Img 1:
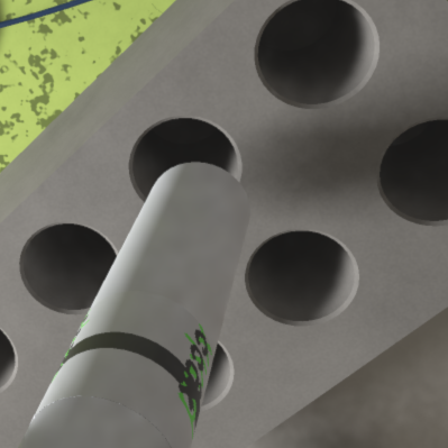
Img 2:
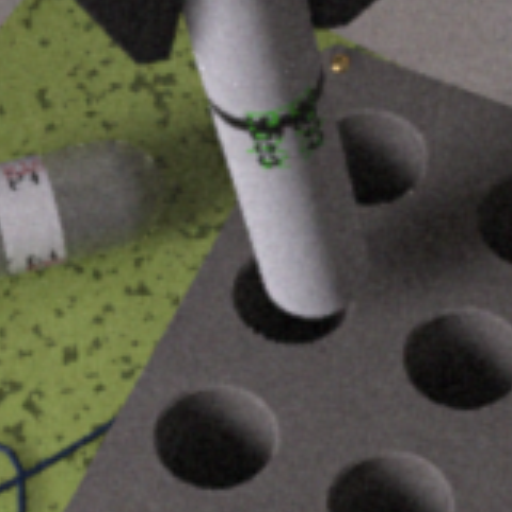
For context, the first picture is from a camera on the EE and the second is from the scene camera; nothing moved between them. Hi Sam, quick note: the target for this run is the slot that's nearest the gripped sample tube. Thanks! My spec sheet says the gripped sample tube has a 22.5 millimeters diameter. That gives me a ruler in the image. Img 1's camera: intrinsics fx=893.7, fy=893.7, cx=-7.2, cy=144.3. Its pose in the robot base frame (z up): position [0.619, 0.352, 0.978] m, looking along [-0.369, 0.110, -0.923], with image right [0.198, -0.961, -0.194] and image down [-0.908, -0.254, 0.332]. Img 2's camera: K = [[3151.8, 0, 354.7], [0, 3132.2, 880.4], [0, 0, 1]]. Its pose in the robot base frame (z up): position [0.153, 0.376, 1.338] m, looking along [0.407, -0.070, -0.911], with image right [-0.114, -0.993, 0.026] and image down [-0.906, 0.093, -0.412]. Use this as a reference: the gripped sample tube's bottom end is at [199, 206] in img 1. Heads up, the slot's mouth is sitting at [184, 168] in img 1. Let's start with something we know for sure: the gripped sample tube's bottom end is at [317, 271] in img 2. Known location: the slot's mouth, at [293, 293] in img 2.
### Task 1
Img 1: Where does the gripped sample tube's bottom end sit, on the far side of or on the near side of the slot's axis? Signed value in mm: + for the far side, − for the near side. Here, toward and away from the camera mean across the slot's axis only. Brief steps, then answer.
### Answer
Img 1: tip at [199, 206], slot at [184, 168]
Img 2: tip at [317, 271], slot at [293, 293]
Let g be the gap along the axis, d the offset away from img 1's camera, and s the offset to the right in img 1
s ≈ 3.2 mm
In img 1 it looks 8.7 mm out along the axis: 0.36 g + 0.93 d - 0.02 s = 8.7
In img 2 it looks 4.7 mm out along the axis: 0.57 g - 0.75 d + 0.34 s = 4.7
Solving: g = 12.4 mm, d = 4.6 mm
Final answer: 4.6
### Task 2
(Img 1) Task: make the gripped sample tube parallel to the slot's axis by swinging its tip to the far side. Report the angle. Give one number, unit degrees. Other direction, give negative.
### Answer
1
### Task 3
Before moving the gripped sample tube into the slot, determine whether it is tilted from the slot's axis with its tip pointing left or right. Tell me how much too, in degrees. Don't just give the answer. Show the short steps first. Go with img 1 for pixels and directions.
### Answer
Tip at [199, 206]
50 mm back along its center line: [155, 322]
If it were straight, that would be at [205, 319]
The difference has a component of 50.5 px left
At about 5.77 px/mm, that's 50.5 / 5.77 = 8.8 mm
Its rear end leans asin(8.8 / 50) = 10° that way, so its tip points right
Final answer: Right, 10°
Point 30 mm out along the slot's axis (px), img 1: [185, 219]
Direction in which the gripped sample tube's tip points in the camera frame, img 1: [0.36, -0.35, 0.86]
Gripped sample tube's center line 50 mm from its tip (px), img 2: [282, 143]
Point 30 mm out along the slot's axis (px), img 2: [295, 209]
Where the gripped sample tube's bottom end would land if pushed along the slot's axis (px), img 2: [316, 305]
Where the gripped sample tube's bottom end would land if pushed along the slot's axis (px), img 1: [198, 186]
